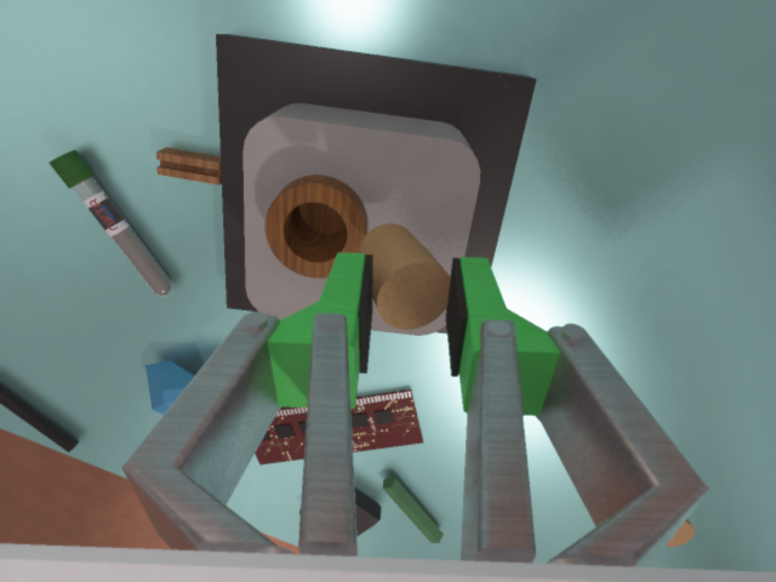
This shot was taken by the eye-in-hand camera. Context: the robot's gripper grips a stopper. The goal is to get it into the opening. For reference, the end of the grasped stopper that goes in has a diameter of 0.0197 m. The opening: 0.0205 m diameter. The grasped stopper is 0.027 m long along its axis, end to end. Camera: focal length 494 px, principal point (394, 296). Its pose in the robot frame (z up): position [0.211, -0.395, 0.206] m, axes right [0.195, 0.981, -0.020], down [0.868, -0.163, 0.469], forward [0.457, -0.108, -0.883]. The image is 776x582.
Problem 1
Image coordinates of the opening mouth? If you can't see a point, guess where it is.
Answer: (315, 233)
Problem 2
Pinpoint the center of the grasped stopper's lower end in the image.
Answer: (387, 249)
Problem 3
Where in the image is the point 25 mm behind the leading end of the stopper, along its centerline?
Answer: (413, 293)
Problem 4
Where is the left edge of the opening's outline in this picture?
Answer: (283, 224)
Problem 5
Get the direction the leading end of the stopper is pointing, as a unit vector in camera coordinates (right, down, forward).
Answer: [-0.29, -0.54, 0.79]
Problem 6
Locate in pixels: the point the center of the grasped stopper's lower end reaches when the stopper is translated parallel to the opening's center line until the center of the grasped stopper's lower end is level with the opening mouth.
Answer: (388, 238)
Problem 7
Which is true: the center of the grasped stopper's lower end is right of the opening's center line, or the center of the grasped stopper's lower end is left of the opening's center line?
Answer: Right
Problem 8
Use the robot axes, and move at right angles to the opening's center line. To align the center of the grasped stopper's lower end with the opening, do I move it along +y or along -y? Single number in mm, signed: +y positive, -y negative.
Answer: -22
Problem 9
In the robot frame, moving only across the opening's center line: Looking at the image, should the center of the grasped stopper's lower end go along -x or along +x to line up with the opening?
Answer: -x
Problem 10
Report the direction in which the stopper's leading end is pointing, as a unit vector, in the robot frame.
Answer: [-0.16, -0.28, -0.95]
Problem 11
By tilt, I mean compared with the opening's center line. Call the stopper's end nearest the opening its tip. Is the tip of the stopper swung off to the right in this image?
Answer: No.
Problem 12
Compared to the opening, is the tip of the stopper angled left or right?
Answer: Left.
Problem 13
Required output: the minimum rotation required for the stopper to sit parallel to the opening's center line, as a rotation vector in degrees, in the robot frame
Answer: [16, -9, 0]
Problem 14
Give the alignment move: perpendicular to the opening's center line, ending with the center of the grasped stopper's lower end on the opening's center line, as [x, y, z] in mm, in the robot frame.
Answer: [-6.1, -22.5, 0.0]
